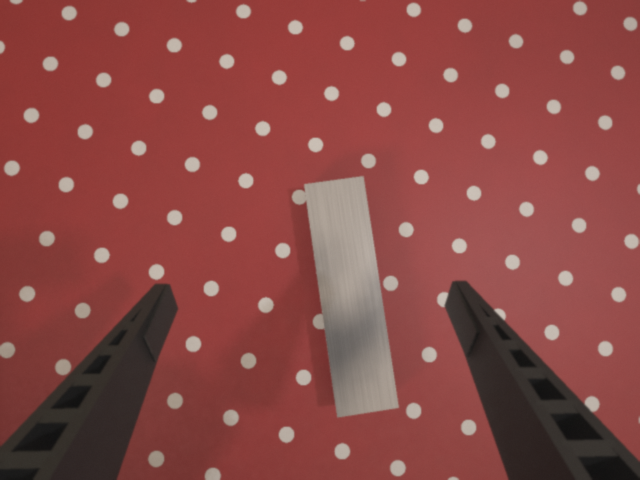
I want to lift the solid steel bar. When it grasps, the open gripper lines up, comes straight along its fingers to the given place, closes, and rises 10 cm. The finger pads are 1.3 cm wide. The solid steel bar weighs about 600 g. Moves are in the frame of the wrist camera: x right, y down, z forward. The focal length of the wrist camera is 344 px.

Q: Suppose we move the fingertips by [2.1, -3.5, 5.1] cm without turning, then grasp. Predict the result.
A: The fingers miss it, and close on air.

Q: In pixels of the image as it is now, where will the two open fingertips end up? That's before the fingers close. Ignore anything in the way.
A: [258, 211] and [451, 210]
